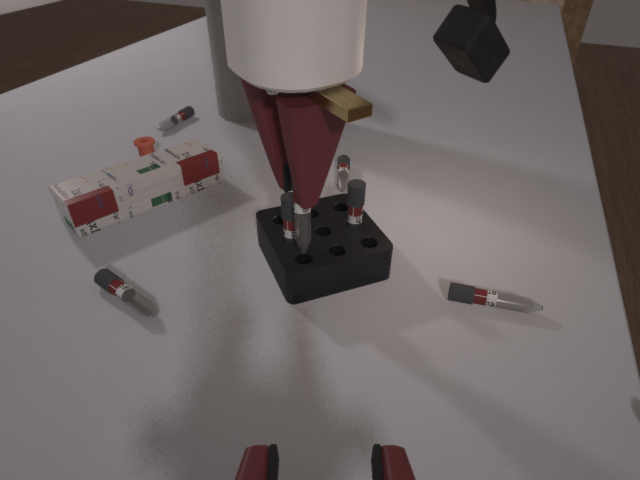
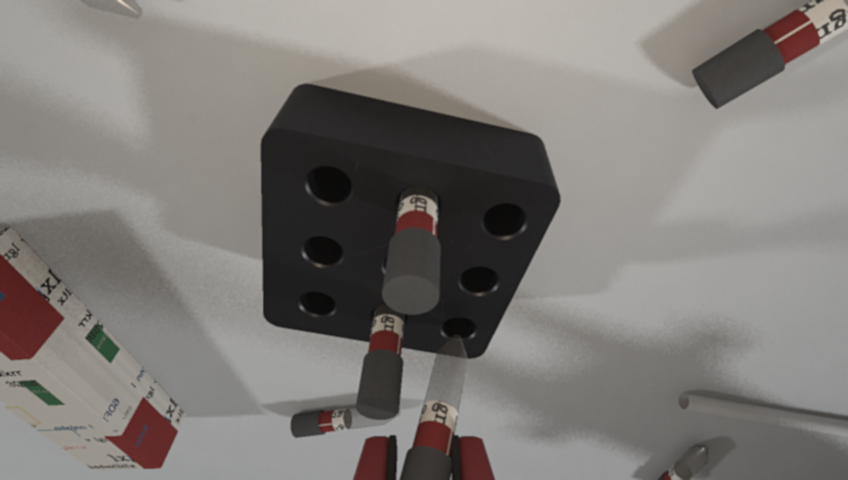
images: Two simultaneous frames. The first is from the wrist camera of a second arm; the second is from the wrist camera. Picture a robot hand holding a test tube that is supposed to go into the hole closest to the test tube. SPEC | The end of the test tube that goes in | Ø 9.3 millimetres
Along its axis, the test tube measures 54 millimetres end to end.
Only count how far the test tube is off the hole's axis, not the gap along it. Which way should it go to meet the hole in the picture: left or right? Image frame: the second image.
Right

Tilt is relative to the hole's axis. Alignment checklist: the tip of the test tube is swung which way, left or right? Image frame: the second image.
right

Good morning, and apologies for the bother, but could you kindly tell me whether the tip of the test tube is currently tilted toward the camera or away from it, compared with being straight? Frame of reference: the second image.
Away
